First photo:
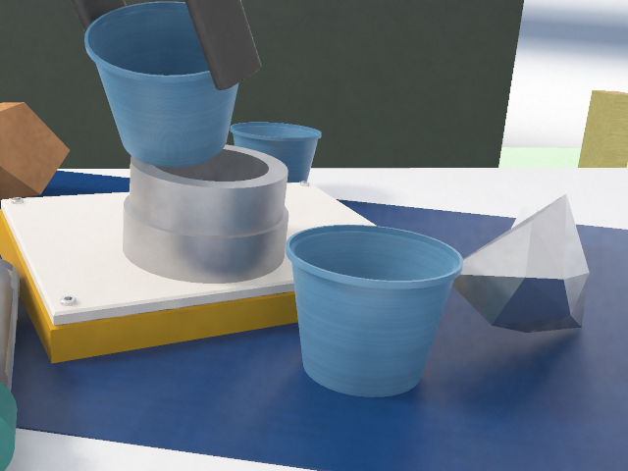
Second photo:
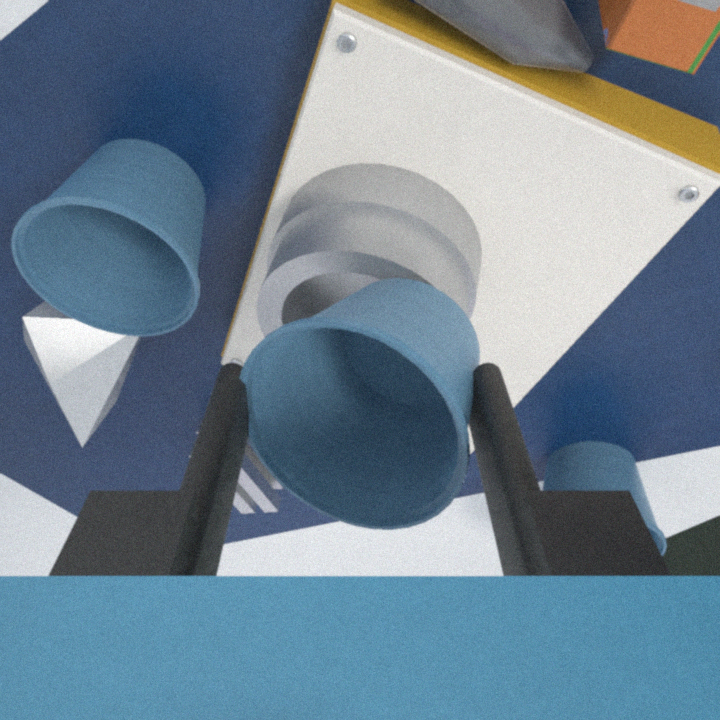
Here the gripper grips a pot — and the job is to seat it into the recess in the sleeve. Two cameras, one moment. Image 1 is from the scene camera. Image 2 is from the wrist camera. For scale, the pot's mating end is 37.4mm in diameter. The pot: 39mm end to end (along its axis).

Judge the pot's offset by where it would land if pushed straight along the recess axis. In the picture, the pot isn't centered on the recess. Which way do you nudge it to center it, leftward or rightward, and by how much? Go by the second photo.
Leftward, 13.9 mm

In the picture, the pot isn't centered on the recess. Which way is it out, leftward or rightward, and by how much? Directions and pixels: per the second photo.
Rightward, 13.9 mm

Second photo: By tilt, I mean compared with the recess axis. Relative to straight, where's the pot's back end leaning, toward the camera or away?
It's leaning toward the camera.

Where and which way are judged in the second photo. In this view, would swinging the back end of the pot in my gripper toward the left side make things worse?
Yes

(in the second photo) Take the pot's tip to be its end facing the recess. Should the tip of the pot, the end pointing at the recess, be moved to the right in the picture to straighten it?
No

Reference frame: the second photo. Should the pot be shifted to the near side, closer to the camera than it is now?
No

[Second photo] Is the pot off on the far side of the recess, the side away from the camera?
No

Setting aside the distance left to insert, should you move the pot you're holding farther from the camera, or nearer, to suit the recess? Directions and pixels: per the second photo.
Farther
